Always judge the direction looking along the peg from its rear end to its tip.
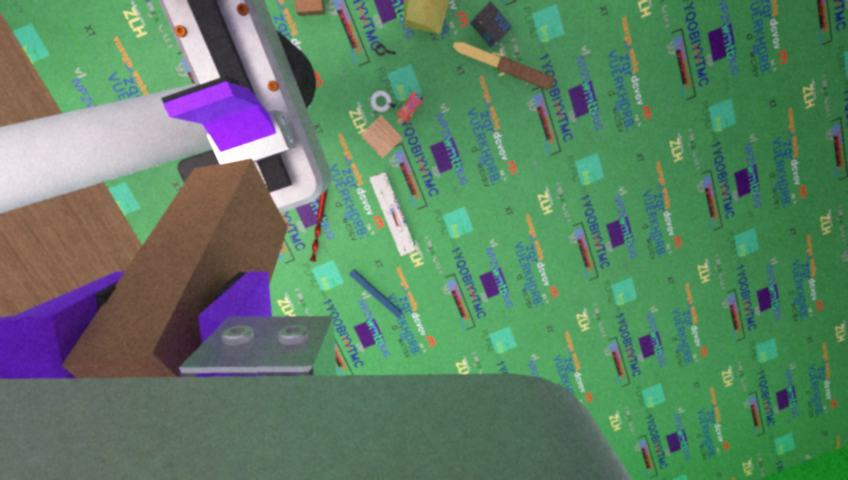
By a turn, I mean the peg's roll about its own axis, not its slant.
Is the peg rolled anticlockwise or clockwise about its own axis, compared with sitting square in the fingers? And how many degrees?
anticlockwise, 12.0 degrees
